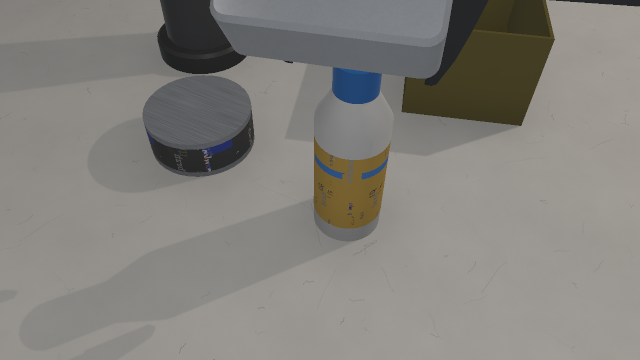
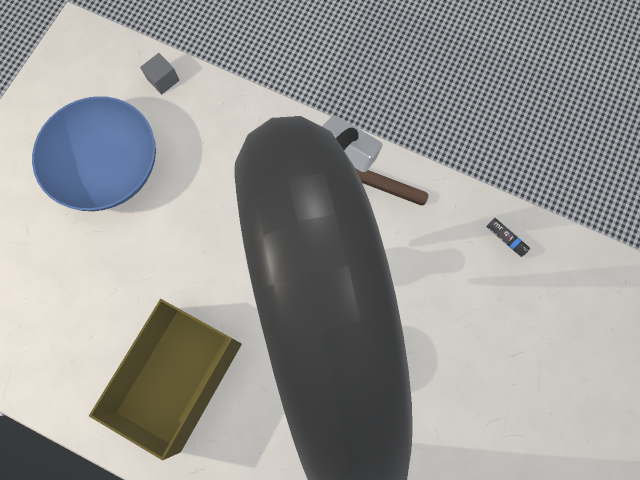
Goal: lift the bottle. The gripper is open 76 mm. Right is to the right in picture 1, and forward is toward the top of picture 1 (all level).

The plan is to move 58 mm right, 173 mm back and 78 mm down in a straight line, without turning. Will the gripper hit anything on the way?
No.
